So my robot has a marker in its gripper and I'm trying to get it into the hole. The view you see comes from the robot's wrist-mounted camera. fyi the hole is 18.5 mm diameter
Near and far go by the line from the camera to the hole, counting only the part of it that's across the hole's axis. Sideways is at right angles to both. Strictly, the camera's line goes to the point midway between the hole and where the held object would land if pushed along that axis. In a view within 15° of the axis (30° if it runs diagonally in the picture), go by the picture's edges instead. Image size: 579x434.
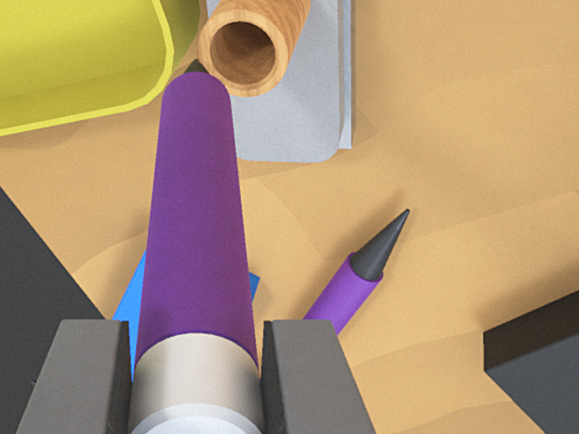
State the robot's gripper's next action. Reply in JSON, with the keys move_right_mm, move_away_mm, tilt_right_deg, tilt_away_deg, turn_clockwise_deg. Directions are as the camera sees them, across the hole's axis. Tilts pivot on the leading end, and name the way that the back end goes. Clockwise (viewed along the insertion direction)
{"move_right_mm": 10.0, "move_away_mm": -8.3, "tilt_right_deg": -10, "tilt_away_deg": 14, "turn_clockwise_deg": 0}
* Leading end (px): (196, 61)
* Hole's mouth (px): (241, 55)
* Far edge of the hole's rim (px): (226, 81)
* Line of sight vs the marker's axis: 17.8°
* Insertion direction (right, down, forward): [0.26, -0.61, 0.74]
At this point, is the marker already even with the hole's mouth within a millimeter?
Yes
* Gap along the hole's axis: 0.4 mm
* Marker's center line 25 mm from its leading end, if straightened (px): (170, 104)
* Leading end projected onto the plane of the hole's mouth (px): (196, 60)
